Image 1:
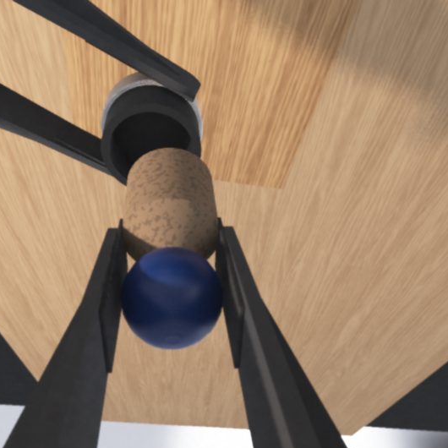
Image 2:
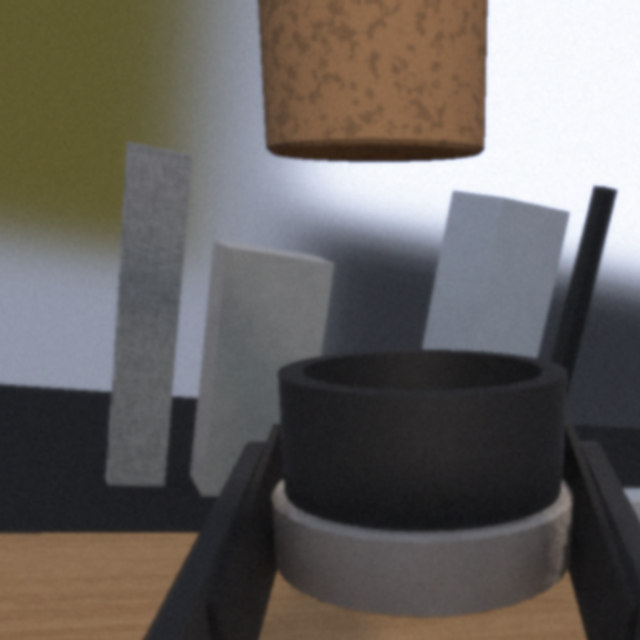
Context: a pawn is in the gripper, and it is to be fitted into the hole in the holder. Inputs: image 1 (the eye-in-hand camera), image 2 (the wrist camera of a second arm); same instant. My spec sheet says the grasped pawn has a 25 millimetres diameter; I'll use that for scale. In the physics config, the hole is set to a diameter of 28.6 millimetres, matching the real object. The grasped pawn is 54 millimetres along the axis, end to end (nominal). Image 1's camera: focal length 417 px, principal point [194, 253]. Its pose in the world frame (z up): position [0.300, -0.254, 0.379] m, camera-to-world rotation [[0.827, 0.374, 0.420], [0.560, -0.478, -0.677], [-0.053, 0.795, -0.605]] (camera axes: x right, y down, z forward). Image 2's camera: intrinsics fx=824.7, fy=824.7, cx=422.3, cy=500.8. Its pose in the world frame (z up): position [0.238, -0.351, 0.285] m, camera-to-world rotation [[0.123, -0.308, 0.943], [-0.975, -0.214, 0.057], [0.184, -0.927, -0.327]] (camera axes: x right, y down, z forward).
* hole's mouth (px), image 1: [151, 152]
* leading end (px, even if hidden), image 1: [170, 185]
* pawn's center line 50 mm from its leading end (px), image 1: [172, 322]
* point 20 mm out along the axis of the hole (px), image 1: [150, 185]
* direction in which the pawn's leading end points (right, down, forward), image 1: [-0.05, -0.69, 0.72]
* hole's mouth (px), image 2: [422, 368]
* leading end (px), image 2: [376, 154]
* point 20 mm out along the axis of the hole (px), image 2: [422, 188]
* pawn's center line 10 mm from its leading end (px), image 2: [374, 57]
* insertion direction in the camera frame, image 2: [0.00, 0.95, 0.31]
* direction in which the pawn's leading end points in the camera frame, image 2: [0.00, 0.95, 0.31]
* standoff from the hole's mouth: 23.9 mm
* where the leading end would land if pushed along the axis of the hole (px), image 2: [380, 363]
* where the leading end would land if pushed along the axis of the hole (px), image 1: [169, 144]

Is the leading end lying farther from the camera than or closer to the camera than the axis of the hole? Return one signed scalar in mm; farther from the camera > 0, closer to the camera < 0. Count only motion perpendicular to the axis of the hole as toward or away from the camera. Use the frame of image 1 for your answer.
-3.2

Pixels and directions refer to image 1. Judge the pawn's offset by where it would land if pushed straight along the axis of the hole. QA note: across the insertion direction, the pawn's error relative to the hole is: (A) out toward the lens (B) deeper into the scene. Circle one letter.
A

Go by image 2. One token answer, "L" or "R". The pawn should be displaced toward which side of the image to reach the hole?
R
